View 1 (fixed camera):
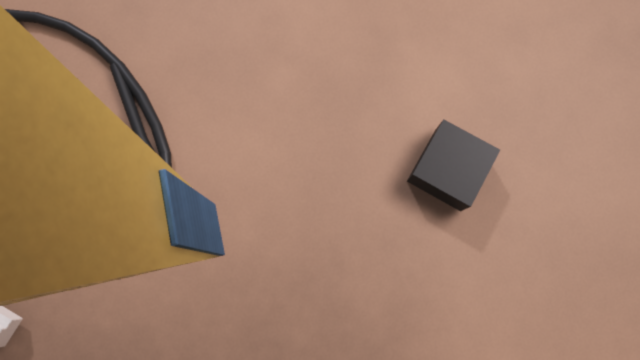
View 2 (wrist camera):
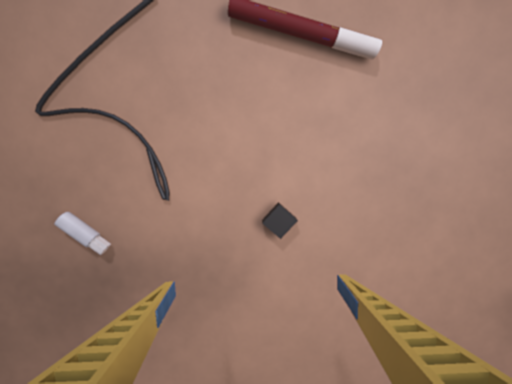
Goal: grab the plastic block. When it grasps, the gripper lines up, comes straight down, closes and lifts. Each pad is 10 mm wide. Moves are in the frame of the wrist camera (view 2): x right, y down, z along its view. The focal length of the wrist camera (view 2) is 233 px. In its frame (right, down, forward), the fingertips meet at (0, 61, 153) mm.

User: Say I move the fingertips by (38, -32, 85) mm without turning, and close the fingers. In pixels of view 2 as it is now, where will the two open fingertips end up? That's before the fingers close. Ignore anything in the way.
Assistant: (241, 223) and (344, 219)

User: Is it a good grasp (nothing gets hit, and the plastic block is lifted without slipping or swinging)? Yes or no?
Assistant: Yes

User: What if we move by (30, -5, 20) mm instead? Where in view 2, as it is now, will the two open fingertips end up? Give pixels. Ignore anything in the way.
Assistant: (225, 270) and (367, 264)

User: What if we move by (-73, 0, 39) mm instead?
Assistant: (102, 269) and (231, 263)

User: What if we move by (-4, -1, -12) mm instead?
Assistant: (161, 295) and (336, 288)
